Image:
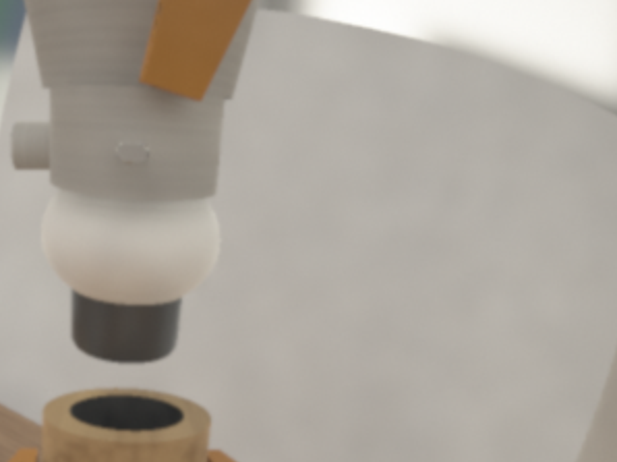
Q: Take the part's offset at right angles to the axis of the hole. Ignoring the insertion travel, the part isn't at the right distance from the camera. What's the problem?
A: It's too far from the camera.

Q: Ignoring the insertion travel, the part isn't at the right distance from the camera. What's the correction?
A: Bring it closer to the camera.

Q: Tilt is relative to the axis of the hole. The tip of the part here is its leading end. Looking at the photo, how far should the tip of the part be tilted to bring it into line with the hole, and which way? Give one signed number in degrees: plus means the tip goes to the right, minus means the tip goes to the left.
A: 2°

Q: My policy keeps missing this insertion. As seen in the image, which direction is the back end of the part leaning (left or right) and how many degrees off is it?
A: Right, 2 degrees

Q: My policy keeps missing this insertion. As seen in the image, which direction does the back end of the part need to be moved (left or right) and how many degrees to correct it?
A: Left, 2 degrees

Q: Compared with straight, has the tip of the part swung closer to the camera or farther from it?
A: farther

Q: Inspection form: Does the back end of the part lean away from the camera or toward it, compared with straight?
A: The back end leans 13° toward the camera.

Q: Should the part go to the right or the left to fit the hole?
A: It should go to the right.
